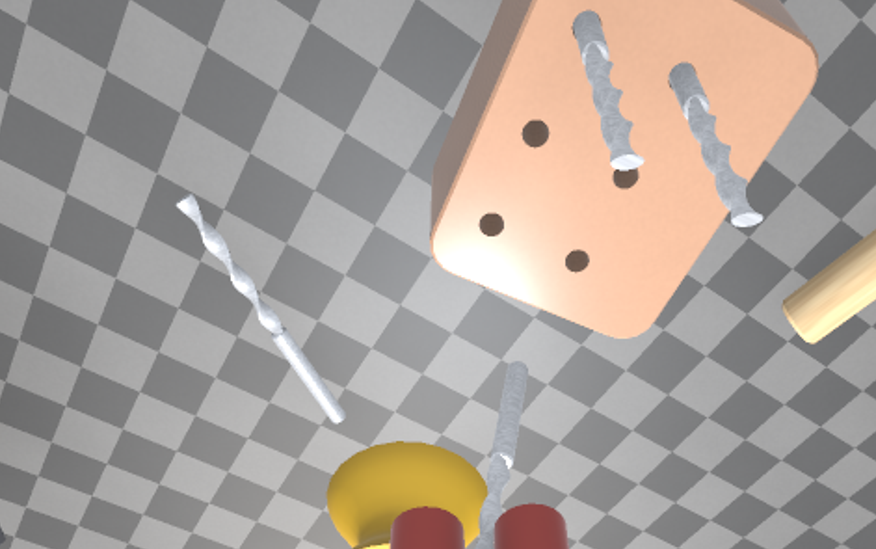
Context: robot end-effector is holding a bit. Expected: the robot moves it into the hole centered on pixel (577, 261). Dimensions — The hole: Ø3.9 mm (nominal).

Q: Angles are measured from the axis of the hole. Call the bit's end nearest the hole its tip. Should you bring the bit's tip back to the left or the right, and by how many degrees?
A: The left, 8.3°
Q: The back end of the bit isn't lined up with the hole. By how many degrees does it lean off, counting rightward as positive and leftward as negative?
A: -8.3°
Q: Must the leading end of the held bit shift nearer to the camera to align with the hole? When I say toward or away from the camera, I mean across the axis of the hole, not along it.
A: Yes
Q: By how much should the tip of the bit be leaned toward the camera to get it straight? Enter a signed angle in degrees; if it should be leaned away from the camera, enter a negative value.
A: 3.2°
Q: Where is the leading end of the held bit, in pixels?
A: [517, 369]
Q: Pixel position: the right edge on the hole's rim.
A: [589, 259]
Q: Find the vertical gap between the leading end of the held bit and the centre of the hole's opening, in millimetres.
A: 9.3
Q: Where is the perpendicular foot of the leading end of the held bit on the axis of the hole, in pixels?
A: [582, 292]
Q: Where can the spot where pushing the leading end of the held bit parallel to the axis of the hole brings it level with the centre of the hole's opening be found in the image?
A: [515, 336]
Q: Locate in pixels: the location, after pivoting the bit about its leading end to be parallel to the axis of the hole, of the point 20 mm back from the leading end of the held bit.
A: [524, 449]
